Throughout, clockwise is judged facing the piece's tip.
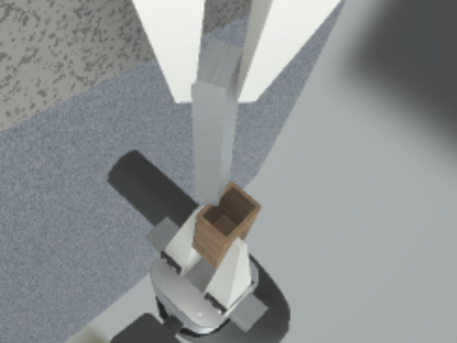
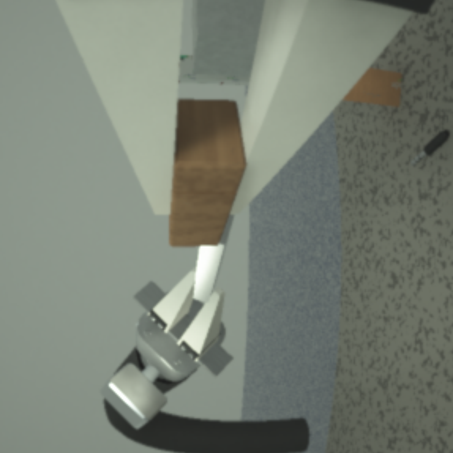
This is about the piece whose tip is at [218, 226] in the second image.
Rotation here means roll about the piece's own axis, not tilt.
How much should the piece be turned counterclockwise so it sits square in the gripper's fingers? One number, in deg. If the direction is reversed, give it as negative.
-24
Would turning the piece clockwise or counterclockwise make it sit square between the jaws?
clockwise
